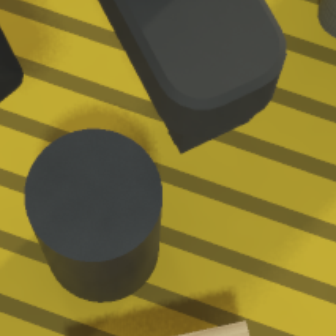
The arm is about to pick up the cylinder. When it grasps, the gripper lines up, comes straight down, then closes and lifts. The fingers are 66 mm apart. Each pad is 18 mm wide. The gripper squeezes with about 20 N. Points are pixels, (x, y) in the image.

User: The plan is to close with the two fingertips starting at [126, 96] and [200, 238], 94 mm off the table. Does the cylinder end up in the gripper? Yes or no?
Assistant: No
